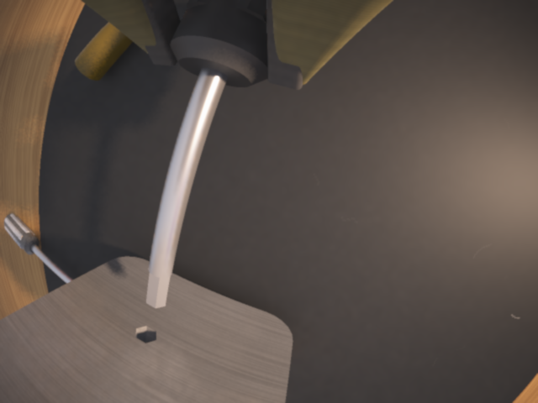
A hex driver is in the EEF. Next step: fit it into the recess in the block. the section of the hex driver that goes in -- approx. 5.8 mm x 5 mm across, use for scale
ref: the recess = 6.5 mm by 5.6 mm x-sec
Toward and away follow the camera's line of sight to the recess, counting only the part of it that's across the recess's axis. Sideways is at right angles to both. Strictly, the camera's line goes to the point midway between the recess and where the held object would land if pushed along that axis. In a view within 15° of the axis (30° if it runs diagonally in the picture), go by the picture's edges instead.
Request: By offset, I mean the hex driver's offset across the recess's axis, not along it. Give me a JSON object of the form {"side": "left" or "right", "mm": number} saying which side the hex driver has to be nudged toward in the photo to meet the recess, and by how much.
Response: {"side": "left", "mm": 2.0}

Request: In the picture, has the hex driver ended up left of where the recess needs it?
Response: No

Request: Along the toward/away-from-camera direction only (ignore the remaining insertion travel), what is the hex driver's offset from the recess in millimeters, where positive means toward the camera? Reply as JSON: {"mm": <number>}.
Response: {"mm": -3.5}
